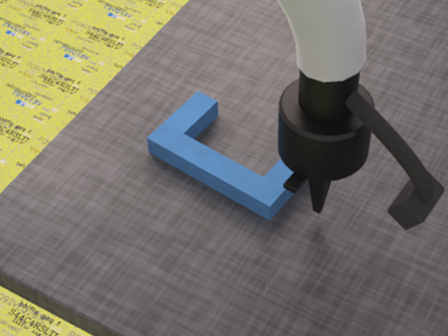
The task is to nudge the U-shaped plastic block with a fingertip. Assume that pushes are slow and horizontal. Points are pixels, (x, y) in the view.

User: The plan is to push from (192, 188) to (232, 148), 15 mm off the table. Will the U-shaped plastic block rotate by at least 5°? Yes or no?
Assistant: No
